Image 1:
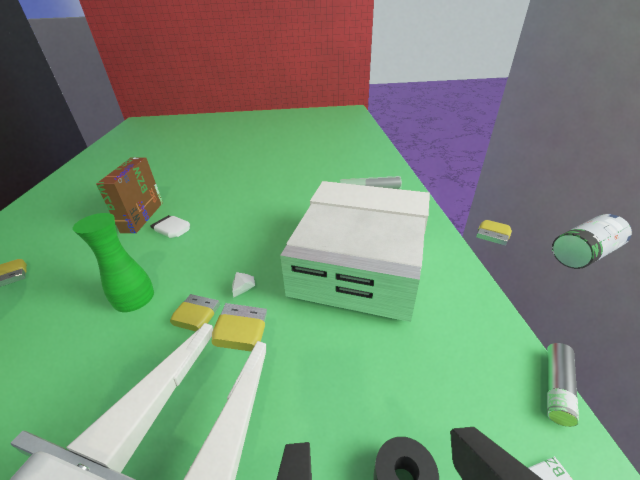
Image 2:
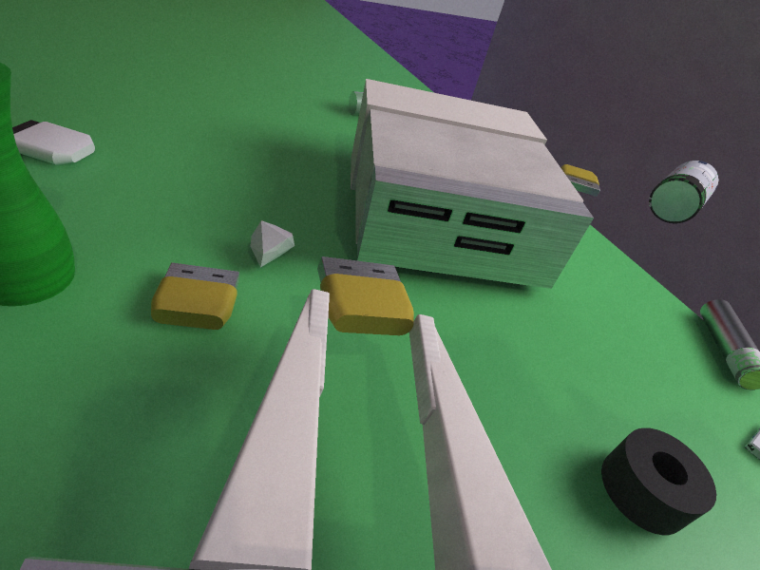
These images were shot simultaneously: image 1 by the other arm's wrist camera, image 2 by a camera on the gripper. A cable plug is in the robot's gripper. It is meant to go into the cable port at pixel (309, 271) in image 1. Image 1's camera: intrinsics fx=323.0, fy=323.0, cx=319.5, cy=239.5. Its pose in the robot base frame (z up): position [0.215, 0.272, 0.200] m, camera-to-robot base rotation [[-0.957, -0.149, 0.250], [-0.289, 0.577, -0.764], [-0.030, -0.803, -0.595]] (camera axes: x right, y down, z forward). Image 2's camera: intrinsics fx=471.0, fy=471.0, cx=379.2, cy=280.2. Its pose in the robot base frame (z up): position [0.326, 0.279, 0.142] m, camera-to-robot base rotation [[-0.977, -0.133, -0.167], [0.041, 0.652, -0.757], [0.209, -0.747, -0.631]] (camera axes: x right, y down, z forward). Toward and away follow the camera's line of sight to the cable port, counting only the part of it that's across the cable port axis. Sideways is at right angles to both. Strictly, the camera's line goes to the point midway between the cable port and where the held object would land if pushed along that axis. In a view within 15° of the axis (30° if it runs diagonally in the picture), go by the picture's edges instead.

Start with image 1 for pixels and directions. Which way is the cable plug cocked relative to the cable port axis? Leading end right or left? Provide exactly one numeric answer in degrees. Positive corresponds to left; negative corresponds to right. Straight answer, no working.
11
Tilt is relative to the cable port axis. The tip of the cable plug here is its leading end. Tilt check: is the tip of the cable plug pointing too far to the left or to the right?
left
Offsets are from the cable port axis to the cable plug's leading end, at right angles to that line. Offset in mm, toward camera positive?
-12 mm
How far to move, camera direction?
12 mm toward the camera.
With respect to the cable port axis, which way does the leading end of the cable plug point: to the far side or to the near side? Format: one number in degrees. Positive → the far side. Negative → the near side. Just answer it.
5
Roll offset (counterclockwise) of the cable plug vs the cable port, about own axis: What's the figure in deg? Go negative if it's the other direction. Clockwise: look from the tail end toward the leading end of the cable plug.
-8
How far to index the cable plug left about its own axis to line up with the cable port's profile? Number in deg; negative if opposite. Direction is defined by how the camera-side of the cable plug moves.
8
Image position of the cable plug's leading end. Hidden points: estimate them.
(246, 308)
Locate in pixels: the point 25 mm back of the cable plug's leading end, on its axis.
(235, 340)
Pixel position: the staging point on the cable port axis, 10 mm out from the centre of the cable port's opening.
(304, 280)
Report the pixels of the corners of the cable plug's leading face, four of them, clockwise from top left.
(225, 302), (267, 308), (267, 314), (225, 308)
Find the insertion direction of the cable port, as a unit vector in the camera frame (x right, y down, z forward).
[0.29, -0.58, 0.76]
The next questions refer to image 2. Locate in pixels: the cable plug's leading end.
(356, 267)
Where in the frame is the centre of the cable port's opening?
(420, 210)
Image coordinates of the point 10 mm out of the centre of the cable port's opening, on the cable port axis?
(422, 223)
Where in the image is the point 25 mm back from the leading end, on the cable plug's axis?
(373, 318)
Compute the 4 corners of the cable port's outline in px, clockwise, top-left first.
(390, 199), (452, 209), (448, 221), (387, 211)
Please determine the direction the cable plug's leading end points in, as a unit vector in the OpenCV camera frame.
[-0.24, -0.67, 0.70]
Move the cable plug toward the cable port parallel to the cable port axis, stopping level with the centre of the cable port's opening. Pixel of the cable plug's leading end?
(356, 199)
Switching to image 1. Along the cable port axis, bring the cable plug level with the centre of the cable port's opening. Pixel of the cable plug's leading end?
(273, 264)
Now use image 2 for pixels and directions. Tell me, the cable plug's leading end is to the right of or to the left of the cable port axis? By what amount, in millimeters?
left, 27 mm
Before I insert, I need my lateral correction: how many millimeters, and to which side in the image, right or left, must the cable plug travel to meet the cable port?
27 mm, right
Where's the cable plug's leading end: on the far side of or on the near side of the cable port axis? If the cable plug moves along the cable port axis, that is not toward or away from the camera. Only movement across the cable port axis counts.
near side
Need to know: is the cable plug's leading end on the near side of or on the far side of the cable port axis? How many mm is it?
near side, 9 mm
